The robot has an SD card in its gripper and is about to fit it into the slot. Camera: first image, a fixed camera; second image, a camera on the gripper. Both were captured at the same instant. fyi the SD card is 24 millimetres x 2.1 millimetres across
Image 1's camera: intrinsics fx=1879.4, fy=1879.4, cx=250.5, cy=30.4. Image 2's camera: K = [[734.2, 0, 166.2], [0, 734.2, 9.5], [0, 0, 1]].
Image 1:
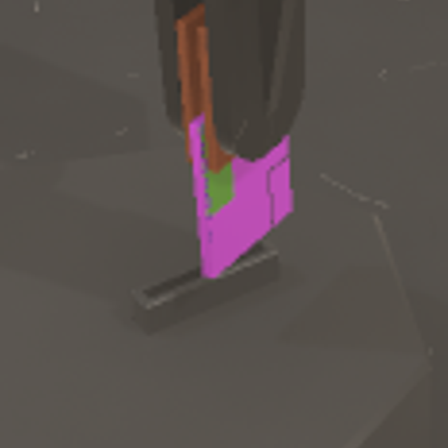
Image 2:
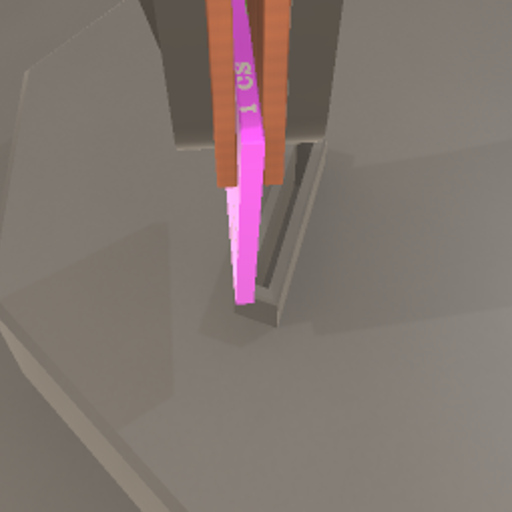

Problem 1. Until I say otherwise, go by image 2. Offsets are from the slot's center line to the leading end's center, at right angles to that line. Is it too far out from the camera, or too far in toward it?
Too far in toward the camera, 5.3 mm.
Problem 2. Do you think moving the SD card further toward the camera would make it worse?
Yes
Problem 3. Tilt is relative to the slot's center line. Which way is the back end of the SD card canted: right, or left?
It's canted right.
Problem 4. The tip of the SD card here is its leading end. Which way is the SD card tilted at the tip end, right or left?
Left
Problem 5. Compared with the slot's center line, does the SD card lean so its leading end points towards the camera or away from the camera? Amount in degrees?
Away, 1°
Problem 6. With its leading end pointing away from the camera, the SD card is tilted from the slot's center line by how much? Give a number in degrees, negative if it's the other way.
1
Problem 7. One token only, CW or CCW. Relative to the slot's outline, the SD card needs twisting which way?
CW
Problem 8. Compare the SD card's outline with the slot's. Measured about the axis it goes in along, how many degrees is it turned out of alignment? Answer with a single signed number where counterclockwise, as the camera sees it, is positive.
+22 degrees
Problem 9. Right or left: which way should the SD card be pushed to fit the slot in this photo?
It should be pushed to the right.
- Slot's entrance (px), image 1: [204, 270]
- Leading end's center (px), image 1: [248, 243]
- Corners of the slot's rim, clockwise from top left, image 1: [142, 291], [258, 242], [266, 249], [149, 299]
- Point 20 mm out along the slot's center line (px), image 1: [198, 181]
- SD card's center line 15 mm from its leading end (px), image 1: [243, 173]
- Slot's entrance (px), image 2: [284, 206]
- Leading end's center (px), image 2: [236, 213]
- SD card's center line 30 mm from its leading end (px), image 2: [241, 57]
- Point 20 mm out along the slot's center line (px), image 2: [288, 115]
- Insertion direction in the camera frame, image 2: [0.08, 0.73, 0.68]
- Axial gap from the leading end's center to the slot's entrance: 6.2 mm
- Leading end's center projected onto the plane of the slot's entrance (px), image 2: [237, 238]
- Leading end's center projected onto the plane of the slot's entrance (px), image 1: [250, 270]
